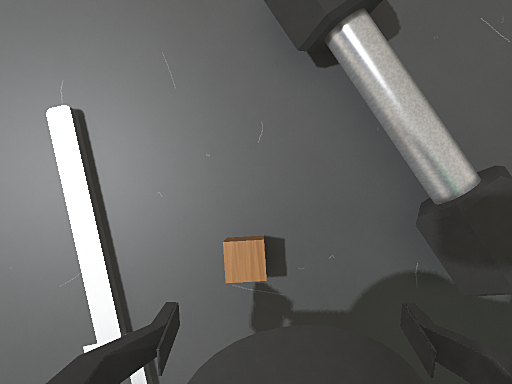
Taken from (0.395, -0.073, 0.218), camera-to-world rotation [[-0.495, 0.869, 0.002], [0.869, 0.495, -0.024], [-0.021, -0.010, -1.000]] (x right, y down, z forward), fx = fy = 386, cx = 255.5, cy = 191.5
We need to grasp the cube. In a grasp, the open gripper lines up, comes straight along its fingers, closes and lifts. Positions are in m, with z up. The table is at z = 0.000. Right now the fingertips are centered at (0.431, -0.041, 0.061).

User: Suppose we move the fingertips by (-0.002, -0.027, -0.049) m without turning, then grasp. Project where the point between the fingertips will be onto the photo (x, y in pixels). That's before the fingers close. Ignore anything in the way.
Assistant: (240, 256)

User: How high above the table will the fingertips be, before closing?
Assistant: 0.013 m

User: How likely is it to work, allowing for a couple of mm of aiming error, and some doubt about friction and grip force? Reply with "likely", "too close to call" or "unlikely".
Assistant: likely

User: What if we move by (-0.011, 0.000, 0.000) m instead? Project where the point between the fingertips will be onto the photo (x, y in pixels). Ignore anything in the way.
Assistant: (303, 289)

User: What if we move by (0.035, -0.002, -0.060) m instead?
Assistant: (248, 334)

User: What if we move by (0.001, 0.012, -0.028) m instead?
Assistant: (306, 309)

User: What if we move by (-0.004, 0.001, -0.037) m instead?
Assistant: (290, 284)
